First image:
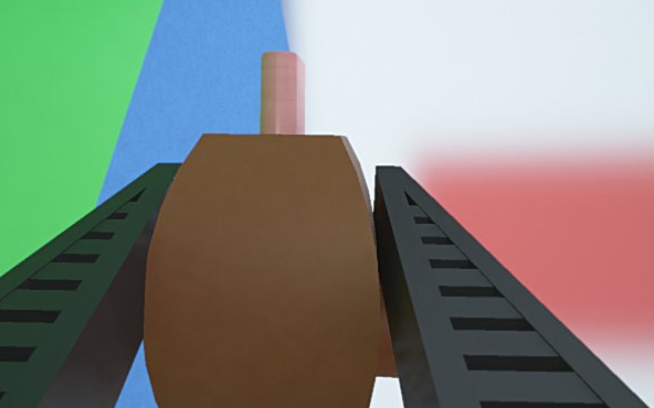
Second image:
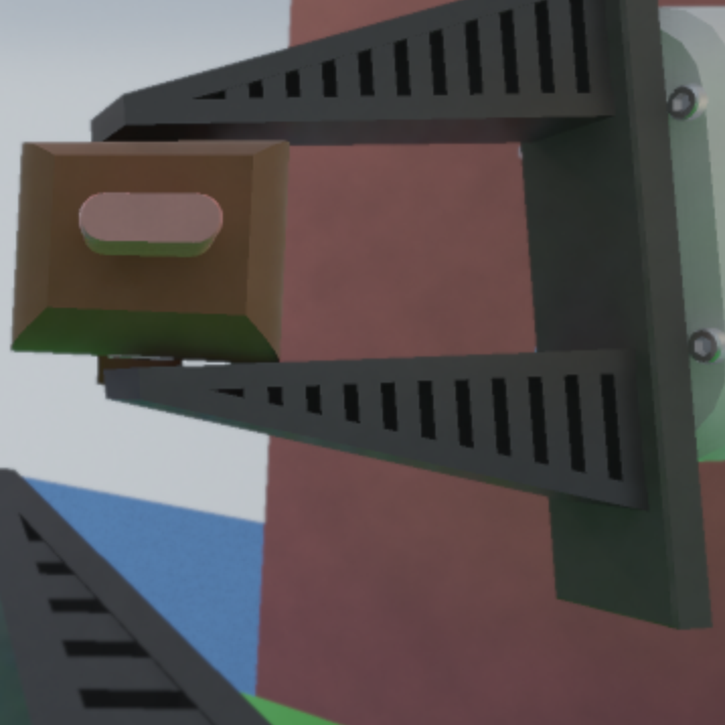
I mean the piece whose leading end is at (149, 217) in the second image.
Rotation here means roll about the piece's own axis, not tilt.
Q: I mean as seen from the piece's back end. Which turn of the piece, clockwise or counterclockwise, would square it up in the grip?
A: clockwise

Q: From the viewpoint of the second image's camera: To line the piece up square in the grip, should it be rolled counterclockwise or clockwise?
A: counterclockwise

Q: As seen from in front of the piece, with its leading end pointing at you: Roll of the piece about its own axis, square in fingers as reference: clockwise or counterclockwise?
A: clockwise

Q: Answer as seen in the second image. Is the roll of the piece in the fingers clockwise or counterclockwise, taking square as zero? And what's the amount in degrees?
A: clockwise, 6°
